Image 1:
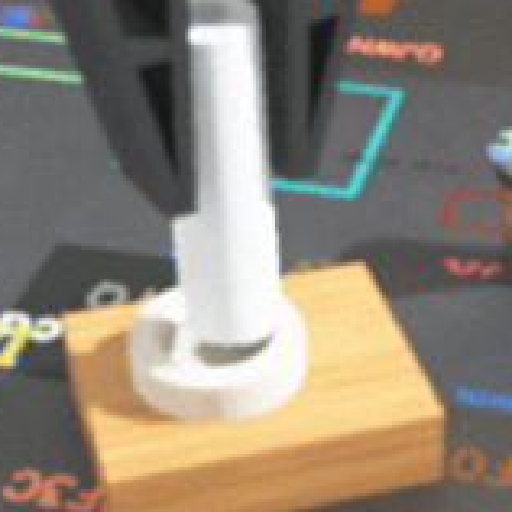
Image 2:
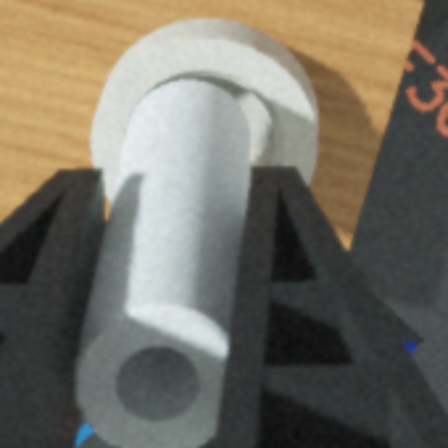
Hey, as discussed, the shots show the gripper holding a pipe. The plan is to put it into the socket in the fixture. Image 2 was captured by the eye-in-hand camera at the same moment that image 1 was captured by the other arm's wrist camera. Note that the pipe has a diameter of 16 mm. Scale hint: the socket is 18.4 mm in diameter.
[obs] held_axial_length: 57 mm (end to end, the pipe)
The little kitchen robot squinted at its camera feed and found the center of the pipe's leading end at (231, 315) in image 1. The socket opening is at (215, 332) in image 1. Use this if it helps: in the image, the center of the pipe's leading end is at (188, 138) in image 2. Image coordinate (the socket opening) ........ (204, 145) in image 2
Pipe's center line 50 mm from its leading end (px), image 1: (207, 55)
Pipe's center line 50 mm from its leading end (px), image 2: (162, 344)
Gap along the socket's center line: 0.0048 m
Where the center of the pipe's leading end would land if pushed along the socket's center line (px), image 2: (191, 123)
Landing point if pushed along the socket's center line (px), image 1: (233, 338)
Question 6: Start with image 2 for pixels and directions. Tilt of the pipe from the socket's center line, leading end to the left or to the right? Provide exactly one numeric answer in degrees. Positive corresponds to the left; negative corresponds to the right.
1
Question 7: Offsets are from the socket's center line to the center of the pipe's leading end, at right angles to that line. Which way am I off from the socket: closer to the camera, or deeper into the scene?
Closer to the camera.
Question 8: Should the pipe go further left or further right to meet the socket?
right
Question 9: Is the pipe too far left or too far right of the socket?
left
